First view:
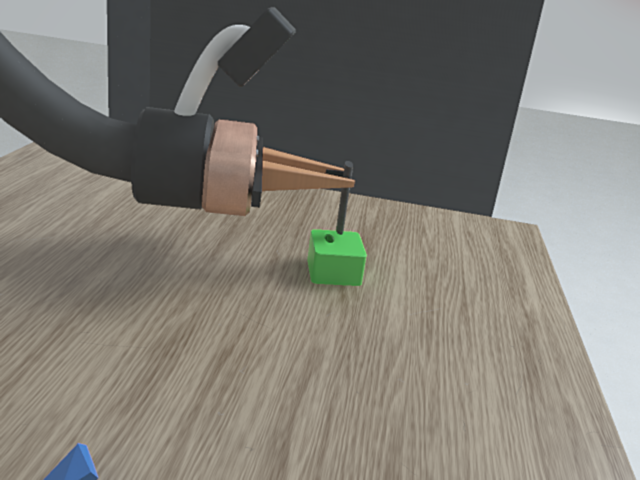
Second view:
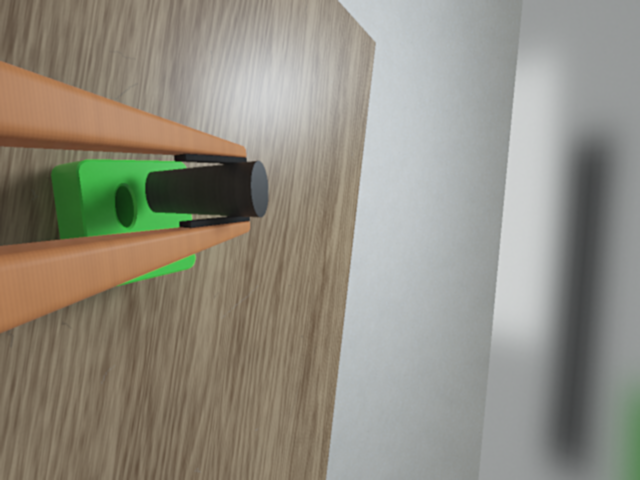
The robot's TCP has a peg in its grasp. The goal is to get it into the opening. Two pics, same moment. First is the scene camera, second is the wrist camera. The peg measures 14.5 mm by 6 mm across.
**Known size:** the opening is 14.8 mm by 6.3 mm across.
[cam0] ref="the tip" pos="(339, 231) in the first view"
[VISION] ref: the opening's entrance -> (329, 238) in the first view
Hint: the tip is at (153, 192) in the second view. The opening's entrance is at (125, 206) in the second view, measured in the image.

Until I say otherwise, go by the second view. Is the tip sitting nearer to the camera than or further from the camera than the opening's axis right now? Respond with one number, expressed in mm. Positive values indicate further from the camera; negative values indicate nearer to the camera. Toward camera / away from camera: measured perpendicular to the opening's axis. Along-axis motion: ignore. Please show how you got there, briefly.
The second view: tip at (153, 192), opening at (125, 206)
The first view: tip at (339, 231), opening at (329, 238)
Let g be the gap along the axis, d the offset away from the second view's camera, and s the offset downward in the second view
s ≈ -5.0 mm
In the second view it looks 8.7 mm out along the axis: 0.4 g + 0.92 d + 0.04 s = 8.7
In the first view it looks 6.8 mm out along the axis: 0.91 g + 0.04 d - 0.42 s = 6.8
Solving: g = 4.8 mm, d = 7.6 mm
Answer: 7.6
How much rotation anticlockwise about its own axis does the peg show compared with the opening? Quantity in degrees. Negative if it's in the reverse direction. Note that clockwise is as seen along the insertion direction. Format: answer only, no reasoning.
-1
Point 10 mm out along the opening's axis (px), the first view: (330, 226)
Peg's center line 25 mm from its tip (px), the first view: (343, 201)
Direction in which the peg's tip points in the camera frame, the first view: [-0.12, 0.91, 0.40]
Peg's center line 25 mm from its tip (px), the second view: (193, 191)
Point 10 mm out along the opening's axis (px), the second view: (139, 207)
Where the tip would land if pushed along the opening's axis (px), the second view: (146, 192)
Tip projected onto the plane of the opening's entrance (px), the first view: (338, 236)
